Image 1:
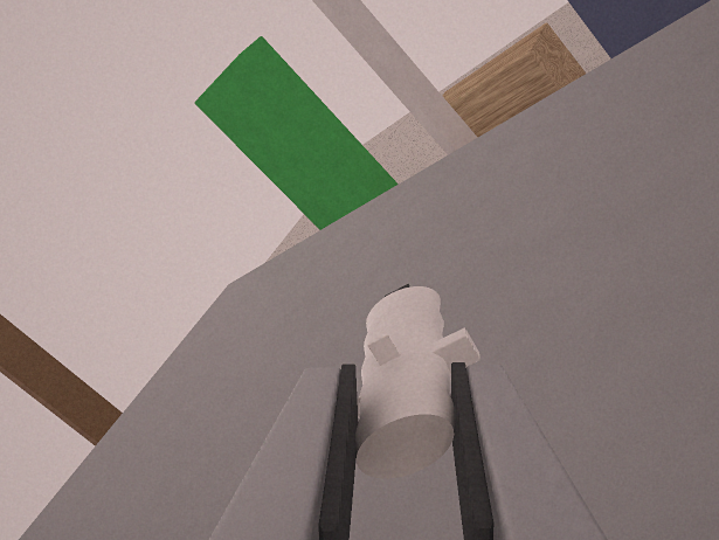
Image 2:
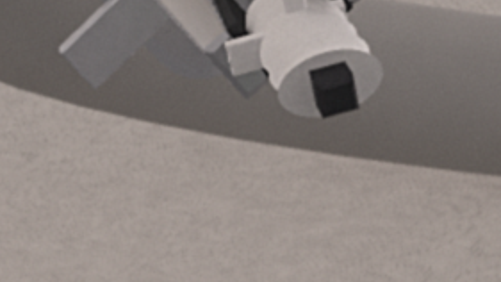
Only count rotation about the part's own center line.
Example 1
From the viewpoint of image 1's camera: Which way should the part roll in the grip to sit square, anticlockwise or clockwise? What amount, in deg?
28 degrees clockwise

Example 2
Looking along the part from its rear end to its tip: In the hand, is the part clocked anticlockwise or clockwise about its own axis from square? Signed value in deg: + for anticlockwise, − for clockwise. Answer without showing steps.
28
